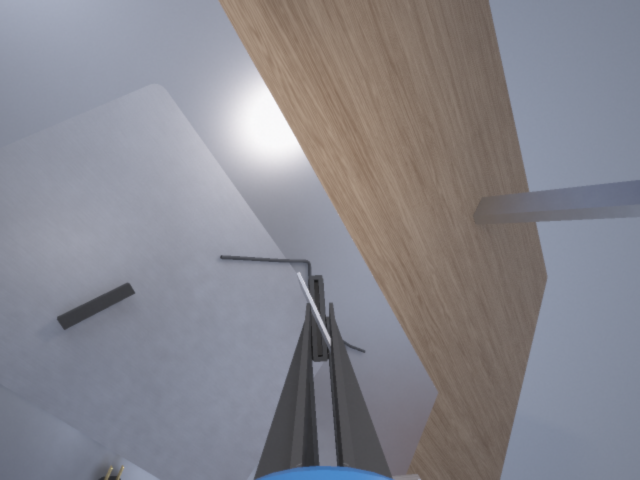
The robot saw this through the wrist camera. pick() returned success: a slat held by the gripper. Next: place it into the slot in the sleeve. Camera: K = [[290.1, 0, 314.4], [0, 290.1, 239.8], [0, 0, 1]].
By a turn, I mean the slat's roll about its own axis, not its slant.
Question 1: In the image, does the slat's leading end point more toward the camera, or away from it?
away
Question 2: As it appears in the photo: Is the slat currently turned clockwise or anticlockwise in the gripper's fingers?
anticlockwise
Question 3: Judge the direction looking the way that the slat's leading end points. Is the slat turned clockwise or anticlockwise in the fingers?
anticlockwise
